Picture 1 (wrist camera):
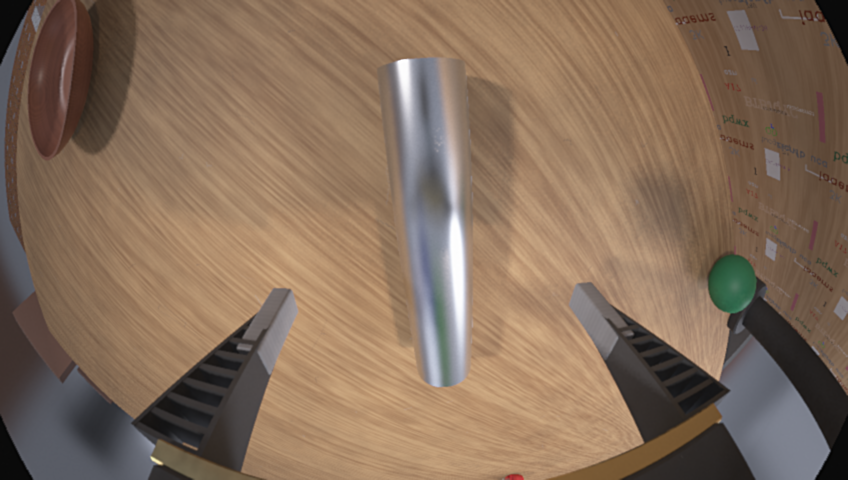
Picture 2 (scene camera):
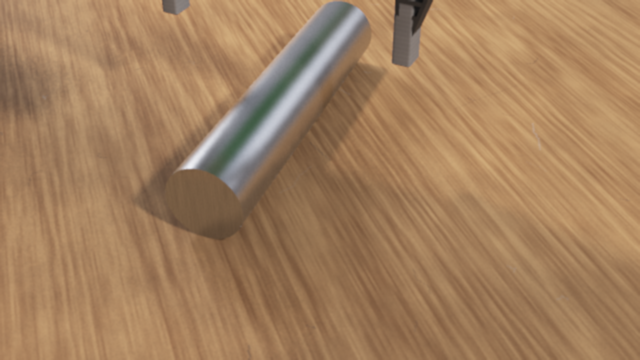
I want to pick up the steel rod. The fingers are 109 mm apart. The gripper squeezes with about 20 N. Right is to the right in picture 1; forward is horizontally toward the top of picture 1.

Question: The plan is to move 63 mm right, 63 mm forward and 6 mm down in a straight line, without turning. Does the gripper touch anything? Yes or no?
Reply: No
